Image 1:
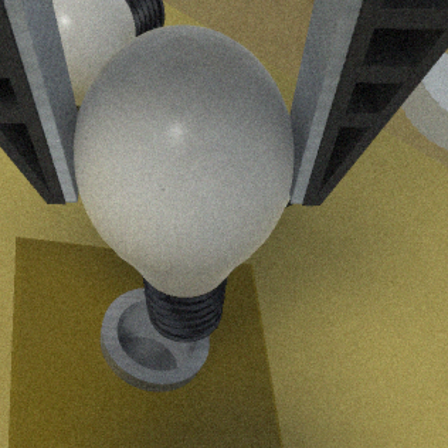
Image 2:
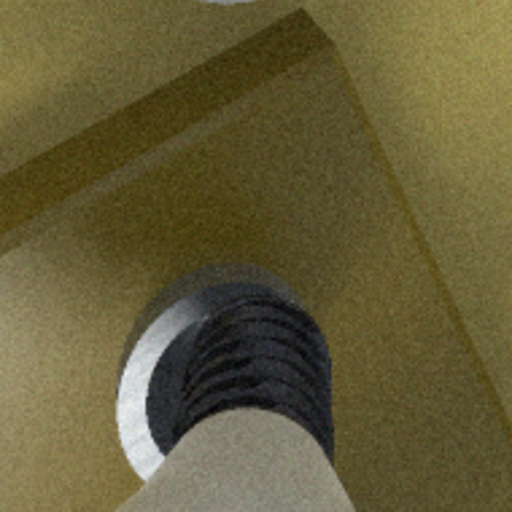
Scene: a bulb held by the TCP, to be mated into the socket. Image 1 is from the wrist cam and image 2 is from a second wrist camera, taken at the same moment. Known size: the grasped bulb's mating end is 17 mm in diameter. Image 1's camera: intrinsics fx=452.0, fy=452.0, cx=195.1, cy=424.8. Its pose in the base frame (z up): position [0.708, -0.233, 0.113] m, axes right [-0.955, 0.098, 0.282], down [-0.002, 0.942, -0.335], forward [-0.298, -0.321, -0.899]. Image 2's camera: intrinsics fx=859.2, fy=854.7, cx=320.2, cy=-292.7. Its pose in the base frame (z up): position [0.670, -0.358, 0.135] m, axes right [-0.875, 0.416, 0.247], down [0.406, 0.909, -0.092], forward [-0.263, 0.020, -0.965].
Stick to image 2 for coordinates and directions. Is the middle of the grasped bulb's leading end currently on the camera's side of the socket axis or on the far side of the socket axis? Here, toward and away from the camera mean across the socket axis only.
Camera's side

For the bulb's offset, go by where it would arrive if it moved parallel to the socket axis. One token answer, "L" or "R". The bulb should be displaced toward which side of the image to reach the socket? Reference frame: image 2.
L

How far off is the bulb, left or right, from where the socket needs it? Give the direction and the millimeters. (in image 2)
5 mm right

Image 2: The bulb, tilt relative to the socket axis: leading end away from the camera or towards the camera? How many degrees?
Towards, 1.8°

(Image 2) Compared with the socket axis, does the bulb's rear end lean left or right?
Left

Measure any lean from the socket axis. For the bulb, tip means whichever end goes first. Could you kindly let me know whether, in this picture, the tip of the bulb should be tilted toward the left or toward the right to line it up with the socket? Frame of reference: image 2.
The tip should be tilted toward the left.
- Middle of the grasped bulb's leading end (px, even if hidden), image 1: (185,311)
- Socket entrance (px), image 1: (157,334)
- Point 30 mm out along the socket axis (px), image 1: (194,241)
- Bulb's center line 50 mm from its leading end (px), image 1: (184,69)
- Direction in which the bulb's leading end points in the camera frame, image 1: [-0.02, 0.34, 0.94]
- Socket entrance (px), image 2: (223,391)
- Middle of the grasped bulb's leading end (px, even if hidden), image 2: (260,361)
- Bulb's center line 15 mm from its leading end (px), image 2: (249,477)
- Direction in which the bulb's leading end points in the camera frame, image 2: [0.00, 0.00, 1.00]
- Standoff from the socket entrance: 5 mm
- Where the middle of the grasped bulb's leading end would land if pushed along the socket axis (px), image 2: (253,337)
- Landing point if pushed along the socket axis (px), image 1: (180,322)

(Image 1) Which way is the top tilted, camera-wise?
Toward the camera.
